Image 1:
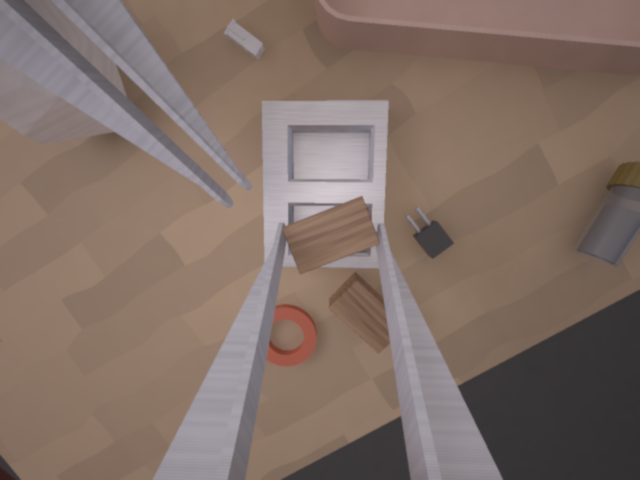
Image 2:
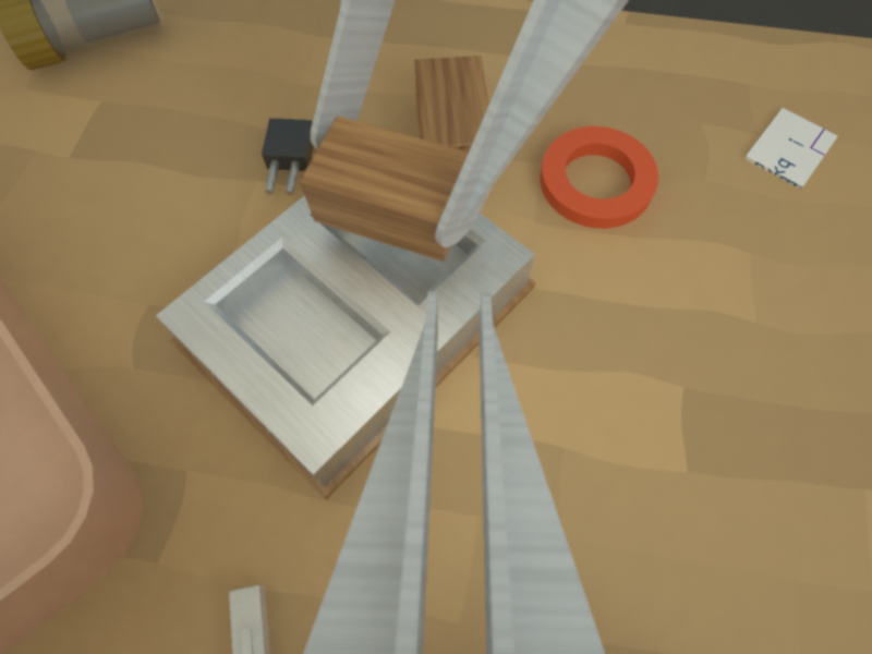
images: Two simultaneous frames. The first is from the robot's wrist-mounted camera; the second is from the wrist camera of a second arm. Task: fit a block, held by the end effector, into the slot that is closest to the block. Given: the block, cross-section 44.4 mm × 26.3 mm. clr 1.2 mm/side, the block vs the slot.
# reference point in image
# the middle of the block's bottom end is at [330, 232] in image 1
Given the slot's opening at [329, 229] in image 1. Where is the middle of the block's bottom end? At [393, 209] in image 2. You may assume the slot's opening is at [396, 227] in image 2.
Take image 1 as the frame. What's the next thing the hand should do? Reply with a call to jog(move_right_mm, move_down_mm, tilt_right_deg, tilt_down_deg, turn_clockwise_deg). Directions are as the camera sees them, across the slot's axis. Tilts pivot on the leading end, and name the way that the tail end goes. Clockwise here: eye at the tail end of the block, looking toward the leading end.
jog(-0.9, -0.3, -1, 2, 22)
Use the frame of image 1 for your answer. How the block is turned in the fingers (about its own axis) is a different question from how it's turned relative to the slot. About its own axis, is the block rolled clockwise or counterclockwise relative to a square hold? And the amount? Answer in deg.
22.0 degrees counterclockwise
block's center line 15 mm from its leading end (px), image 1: [330, 234]
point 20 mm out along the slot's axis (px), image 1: [328, 233]
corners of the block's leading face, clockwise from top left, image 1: [288, 225], [358, 198], [373, 238], [304, 265]
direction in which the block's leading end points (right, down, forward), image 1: [0.04, -0.11, 0.99]
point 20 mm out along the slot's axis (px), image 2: [393, 191]
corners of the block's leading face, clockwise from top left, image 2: [348, 161], [470, 197], [443, 260], [317, 221]
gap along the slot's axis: 9.3 mm
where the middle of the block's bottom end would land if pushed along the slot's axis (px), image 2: [395, 225]
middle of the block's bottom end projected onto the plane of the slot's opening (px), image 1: [330, 230]
